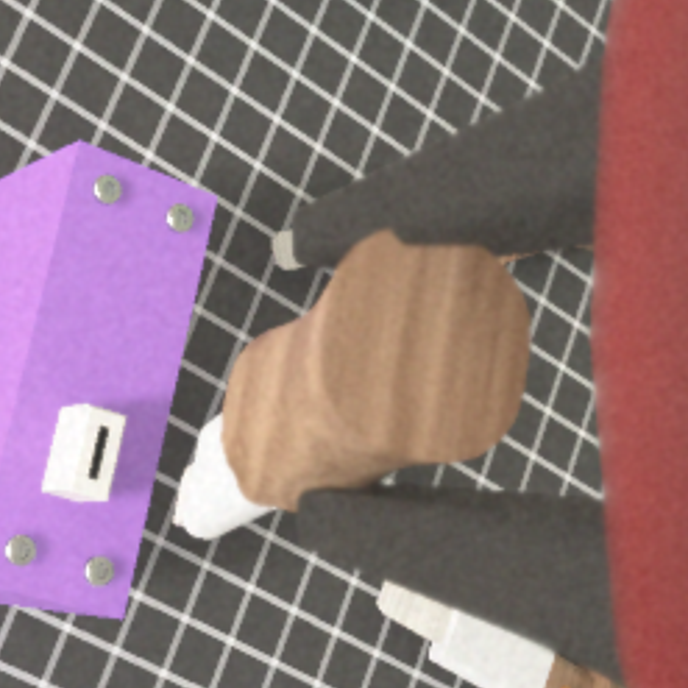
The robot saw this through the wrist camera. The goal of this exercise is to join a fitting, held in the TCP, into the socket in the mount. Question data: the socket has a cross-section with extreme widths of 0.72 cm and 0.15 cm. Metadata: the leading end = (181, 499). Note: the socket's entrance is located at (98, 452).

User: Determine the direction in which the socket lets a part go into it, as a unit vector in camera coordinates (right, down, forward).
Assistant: [-0.49, 0.08, 0.87]
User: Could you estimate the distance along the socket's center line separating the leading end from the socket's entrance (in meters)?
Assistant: 0.0205
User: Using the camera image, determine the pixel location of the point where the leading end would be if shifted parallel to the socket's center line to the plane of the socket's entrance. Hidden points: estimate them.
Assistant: (104, 501)
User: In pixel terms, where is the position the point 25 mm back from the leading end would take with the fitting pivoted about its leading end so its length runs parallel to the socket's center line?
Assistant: (297, 497)
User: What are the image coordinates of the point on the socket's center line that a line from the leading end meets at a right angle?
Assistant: (174, 446)
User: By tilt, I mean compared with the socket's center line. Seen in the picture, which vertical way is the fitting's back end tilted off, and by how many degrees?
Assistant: Up, 8°
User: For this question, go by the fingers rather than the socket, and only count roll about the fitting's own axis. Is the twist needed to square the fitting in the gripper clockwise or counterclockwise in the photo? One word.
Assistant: counterclockwise
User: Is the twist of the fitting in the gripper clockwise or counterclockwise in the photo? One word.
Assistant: clockwise
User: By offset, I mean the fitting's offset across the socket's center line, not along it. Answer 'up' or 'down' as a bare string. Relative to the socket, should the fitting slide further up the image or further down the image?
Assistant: up
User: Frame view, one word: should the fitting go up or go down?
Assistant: up
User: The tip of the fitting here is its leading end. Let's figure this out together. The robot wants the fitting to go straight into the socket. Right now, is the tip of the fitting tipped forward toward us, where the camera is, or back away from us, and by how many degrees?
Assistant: Back away from us, 16 degrees.
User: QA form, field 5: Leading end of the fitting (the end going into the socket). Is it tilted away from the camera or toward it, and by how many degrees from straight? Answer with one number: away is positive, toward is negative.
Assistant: 16°
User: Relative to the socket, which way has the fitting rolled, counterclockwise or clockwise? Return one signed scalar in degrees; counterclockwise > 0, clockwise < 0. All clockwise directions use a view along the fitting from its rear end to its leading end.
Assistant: 0
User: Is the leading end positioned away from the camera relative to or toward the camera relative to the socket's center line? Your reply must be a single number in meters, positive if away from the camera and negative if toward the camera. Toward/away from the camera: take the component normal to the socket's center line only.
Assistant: 0.0005
